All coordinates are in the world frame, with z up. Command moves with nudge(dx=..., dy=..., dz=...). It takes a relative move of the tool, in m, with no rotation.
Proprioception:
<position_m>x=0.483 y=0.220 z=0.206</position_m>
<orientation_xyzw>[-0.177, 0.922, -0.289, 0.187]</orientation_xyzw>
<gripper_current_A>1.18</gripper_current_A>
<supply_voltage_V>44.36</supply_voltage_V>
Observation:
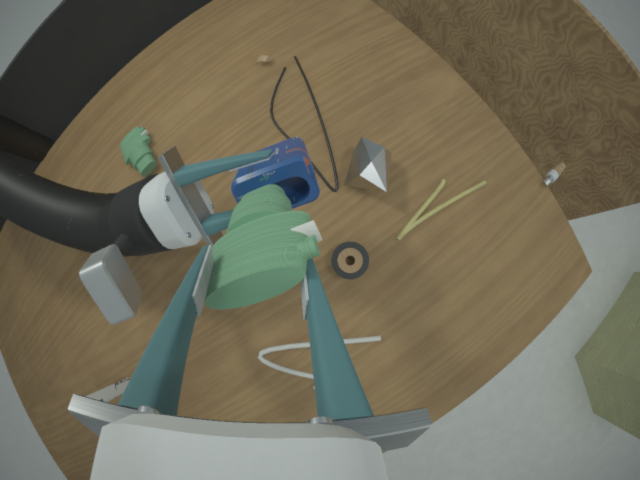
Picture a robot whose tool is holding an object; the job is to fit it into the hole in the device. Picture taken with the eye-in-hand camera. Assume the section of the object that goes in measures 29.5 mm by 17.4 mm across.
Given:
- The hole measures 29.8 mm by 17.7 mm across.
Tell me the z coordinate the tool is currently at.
0.206
